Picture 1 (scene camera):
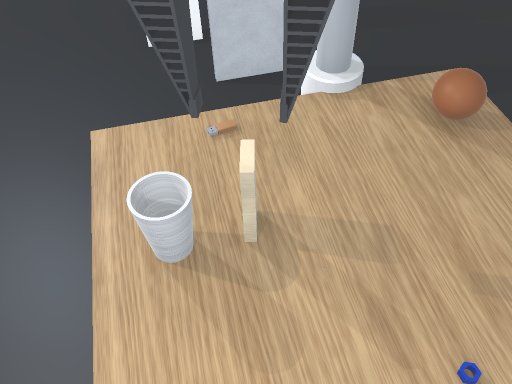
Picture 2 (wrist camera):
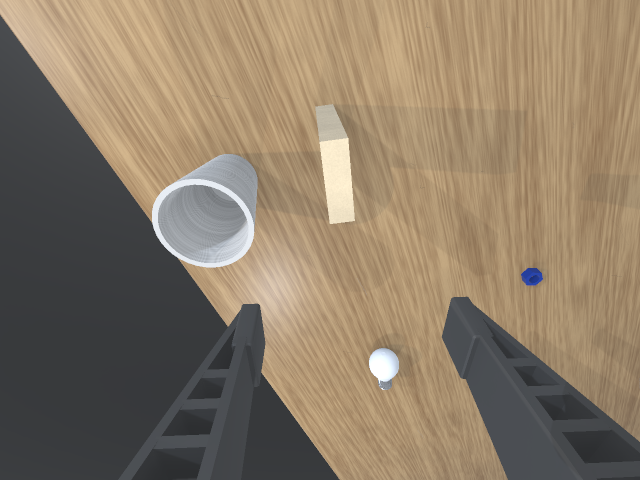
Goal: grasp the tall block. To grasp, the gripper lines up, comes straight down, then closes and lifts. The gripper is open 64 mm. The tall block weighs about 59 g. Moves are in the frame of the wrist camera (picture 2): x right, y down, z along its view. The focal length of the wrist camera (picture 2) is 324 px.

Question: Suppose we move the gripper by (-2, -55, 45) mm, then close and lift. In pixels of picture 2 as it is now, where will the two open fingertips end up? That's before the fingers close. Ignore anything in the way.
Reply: (274, 187) and (405, 183)

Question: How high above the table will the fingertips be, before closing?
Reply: 114 mm

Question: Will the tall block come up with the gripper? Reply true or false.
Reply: false
